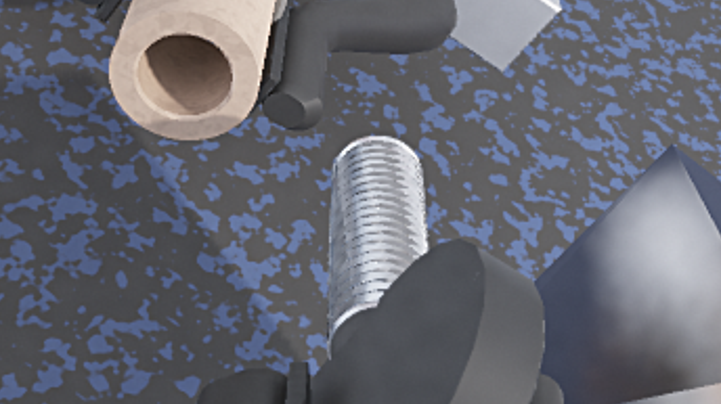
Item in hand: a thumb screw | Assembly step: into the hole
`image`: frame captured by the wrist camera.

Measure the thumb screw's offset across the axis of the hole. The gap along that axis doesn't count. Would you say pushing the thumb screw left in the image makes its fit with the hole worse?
No
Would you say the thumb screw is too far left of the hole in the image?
No
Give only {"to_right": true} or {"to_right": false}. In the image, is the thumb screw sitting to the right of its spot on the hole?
{"to_right": true}
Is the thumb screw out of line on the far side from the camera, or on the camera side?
On the far side from the camera, 3 mm.
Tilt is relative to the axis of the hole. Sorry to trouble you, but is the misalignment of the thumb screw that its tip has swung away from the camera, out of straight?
Yes
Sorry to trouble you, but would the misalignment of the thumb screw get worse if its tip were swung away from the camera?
Yes
